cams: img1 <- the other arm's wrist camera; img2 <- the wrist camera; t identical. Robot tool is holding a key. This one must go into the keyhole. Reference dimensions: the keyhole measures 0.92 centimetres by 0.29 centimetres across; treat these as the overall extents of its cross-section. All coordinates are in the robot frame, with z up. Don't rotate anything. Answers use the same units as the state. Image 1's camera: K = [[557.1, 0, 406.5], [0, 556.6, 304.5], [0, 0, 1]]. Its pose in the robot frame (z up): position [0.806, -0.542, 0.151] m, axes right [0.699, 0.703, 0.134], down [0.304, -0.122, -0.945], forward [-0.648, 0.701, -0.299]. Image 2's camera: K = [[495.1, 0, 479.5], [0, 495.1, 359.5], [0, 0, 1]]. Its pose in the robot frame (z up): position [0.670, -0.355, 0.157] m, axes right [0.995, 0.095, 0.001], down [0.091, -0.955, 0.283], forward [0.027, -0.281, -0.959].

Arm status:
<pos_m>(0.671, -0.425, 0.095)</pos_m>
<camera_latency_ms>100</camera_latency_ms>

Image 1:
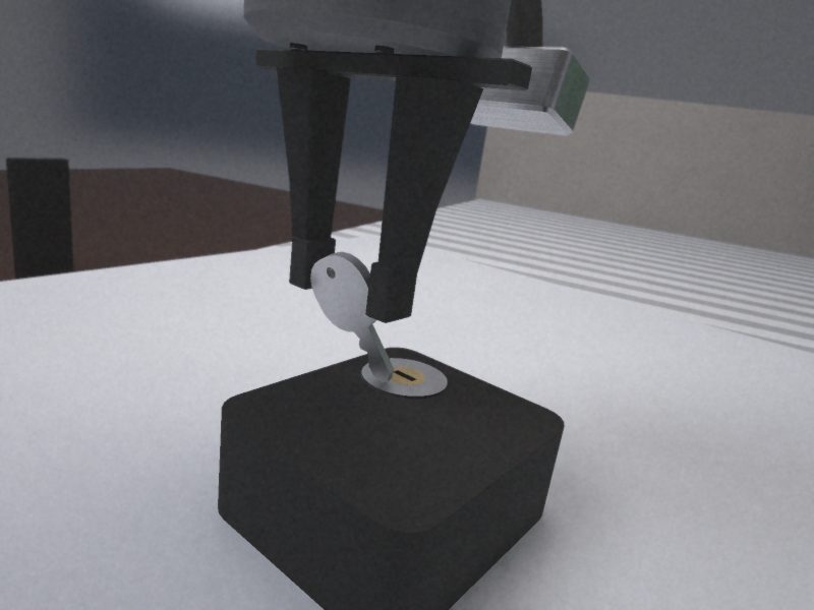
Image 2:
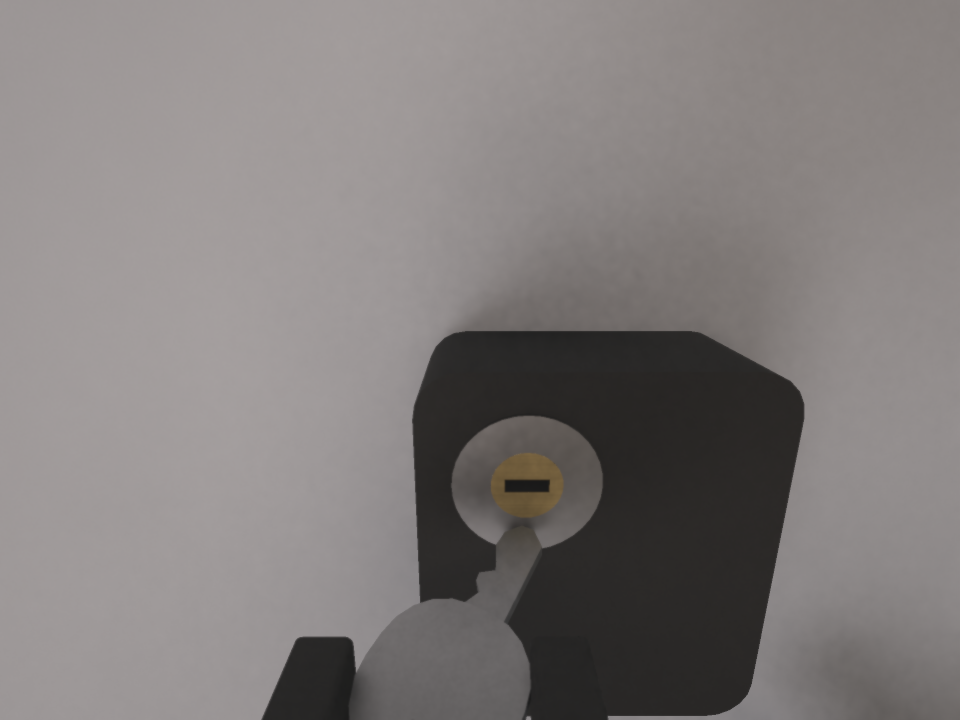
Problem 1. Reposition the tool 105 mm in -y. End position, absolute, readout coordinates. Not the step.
(0.671, -0.530, 0.095)

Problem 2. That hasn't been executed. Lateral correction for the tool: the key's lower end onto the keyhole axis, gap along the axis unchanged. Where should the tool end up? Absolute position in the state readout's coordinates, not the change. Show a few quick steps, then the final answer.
Now at (0.671, -0.425, 0.095)
Move by (-0.001, 0.010, 0.000)
x: 0.671 - 0.001 = 0.670
y: -0.425 + 0.010 = -0.415
z: 0.095 + 0.000 = 0.095
Answer: (0.670, -0.415, 0.095)
